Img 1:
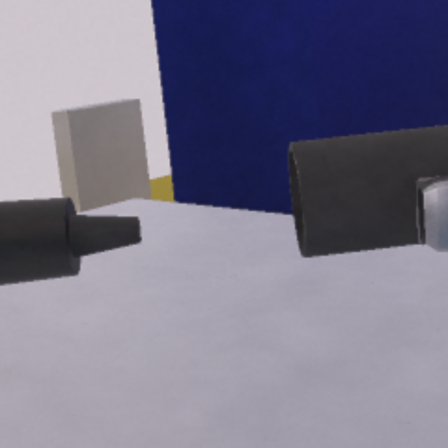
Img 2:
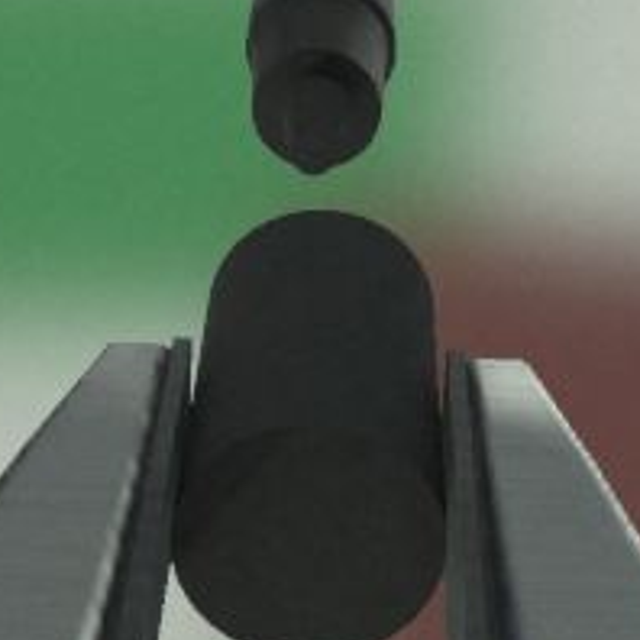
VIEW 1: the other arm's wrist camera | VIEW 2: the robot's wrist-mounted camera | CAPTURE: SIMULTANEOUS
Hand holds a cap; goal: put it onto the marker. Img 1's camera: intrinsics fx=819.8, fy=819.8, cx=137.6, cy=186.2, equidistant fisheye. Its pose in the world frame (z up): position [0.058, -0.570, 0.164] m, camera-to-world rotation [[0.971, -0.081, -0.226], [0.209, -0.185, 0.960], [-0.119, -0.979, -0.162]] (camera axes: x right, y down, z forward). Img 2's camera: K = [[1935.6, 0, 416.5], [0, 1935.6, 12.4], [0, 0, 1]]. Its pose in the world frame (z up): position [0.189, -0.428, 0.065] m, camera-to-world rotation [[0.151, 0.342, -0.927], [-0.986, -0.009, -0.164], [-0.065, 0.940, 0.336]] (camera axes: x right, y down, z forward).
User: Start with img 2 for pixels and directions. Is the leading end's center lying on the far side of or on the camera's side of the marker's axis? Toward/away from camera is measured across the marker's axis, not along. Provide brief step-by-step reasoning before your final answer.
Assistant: Img 2: leading end at (321, 309), marker at (313, 154)
Img 1: leading end at (296, 200), marker at (139, 229)
Let g be the gap along the axis, d the offset away from img 2's camera, and s the offset to the right in img 2
s ≈ 1.5 mm
In img 2 it looks 12.2 mm out along the axis: 0.41 g + 0.91 d - 0.01 s = 12.2
In img 1 it looks 24.4 mm out along the axis: 0.99 g - 0.02 d - 0.1 s = 24.4
Solving: g = 24.8 mm, d = 2.2 mm
Final answer: far side
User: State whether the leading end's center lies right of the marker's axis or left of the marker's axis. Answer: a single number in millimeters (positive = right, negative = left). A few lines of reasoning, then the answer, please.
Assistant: Leading end at (321, 309), marker at (313, 154)
Gap along the axis ≈ 24.7 mm
Pushed straight on, it lands at (328, 179)
Its miss has a component of 16.6 px right
Scale that way ≈ 10.96 px/mm
Offset = 16.6 / 10.96 = 1.5 mm
Final answer: 1.5
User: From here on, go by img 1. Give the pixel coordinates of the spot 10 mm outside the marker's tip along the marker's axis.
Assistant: (202, 223)
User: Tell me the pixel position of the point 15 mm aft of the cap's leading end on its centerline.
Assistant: (390, 189)
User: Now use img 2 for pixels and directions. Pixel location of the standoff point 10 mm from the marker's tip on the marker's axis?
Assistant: (309, 201)
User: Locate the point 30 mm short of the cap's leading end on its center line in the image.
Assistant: (309, 534)
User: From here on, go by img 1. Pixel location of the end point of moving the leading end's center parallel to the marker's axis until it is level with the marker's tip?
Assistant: (136, 216)
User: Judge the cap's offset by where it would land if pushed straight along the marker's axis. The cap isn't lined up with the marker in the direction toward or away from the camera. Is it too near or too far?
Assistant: Too near
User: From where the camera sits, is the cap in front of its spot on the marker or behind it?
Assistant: in front
